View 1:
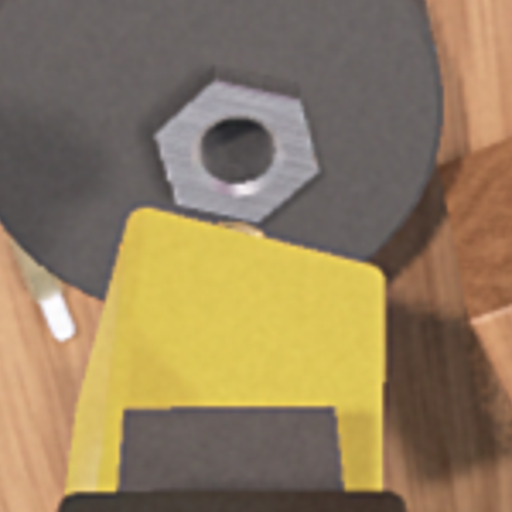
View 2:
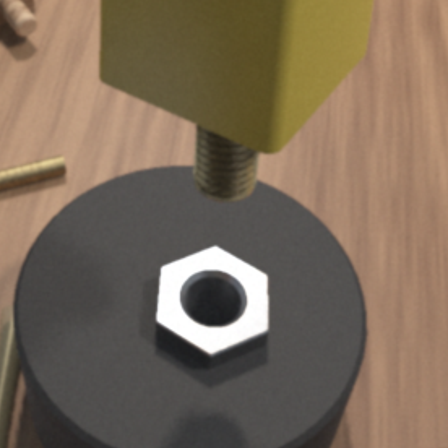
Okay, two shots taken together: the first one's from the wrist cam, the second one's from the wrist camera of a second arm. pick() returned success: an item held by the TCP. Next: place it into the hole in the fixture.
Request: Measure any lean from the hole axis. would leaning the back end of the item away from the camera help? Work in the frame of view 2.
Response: no
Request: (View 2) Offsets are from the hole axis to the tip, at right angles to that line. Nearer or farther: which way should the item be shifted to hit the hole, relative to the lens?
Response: Nearer
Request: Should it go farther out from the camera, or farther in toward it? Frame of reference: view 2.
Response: Farther in toward the camera, 3 mm.
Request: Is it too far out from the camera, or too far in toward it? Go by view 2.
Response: Too far out from the camera, 3 mm.
